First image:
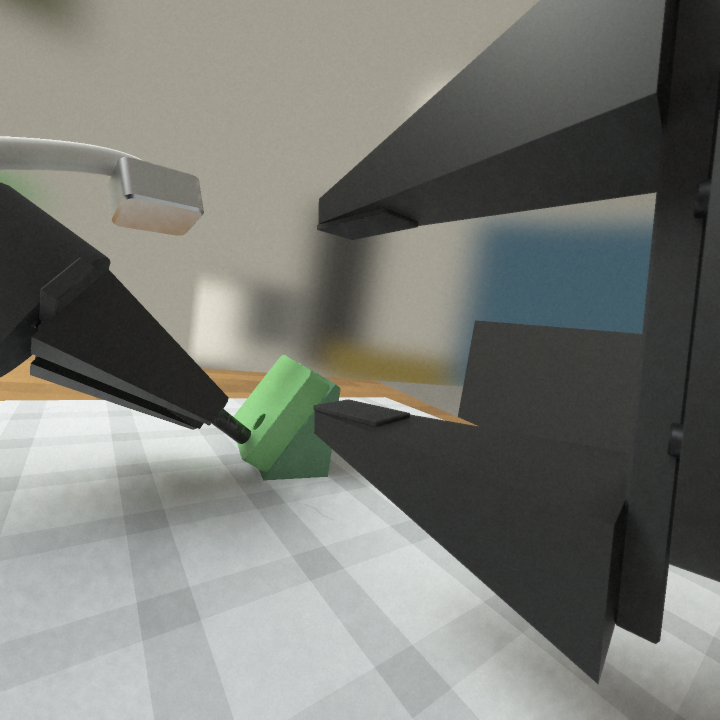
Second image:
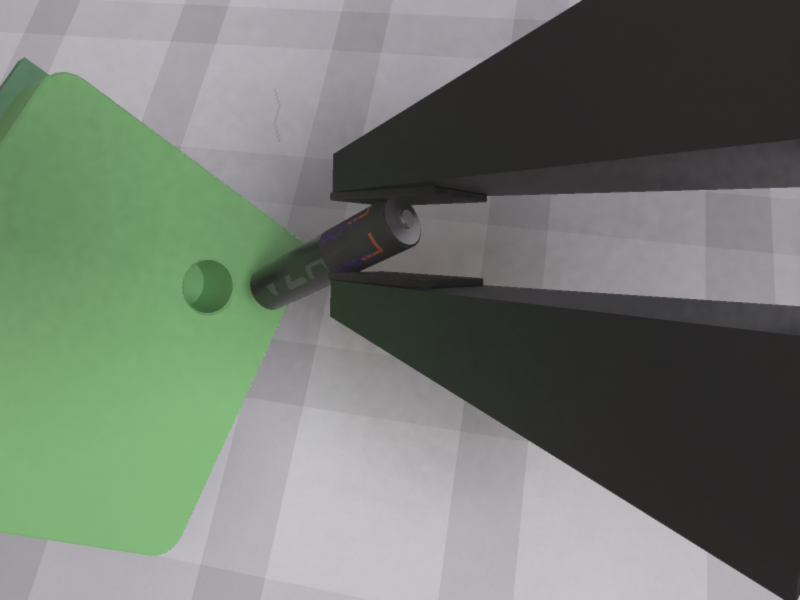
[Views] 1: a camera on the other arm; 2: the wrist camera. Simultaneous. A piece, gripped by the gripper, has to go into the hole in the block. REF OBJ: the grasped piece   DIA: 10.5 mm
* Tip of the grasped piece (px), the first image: (244,436)
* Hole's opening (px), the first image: (259,421)
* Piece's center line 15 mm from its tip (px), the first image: (228,424)
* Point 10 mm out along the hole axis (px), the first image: (246,413)
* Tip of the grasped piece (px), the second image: (268,288)
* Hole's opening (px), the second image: (210,286)
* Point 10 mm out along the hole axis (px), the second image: (234,290)
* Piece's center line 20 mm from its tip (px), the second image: (322,261)
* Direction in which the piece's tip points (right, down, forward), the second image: [-0.71, 0.28, 0.64]
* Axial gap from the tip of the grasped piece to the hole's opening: 3.3 mm
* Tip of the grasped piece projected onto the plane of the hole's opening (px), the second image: (260,288)
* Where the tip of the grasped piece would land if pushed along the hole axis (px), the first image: (248,439)
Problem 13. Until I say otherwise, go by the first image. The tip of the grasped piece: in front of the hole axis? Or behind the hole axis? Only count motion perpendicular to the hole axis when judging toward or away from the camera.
In front
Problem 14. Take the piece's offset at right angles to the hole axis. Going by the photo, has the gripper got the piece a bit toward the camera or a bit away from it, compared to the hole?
A bit toward the camera, 3.5 mm.
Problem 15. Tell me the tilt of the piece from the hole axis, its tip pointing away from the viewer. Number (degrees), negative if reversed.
20
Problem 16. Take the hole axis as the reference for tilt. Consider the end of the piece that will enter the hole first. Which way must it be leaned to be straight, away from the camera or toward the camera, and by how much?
Toward the camera, 20°
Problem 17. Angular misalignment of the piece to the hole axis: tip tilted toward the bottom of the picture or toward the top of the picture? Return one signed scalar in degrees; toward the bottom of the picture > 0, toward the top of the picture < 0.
5
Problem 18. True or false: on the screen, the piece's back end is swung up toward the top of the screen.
True
